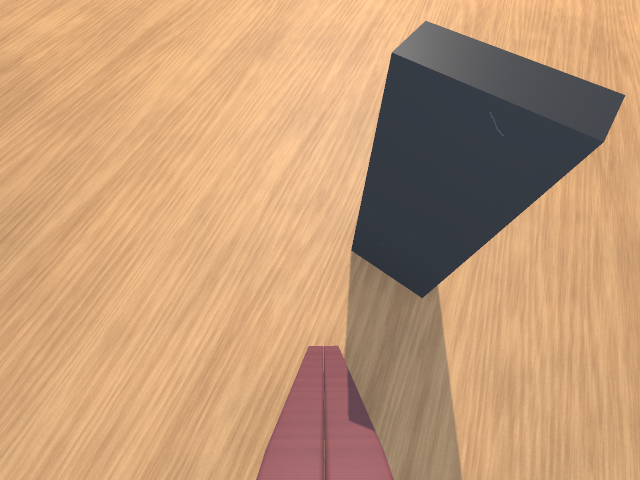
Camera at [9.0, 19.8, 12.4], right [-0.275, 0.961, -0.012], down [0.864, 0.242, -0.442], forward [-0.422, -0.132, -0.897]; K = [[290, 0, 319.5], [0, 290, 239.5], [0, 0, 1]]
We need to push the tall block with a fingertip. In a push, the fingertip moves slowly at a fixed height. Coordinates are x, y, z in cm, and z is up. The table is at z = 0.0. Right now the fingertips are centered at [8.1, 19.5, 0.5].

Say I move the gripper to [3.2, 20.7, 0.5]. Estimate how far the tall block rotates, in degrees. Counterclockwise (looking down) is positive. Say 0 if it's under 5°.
-32

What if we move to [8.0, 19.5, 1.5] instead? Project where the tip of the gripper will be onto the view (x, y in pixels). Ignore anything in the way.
[324, 349]
